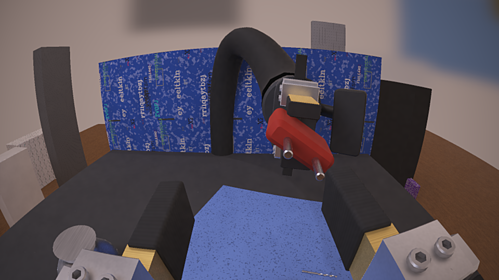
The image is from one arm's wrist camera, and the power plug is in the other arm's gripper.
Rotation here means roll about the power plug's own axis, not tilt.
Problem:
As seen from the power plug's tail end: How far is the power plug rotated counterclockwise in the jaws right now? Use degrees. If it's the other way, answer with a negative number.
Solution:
29.7
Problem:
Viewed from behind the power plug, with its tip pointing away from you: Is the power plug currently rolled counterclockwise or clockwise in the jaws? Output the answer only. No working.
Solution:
Counterclockwise
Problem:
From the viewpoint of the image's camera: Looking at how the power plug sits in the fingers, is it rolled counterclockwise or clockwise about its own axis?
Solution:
Clockwise
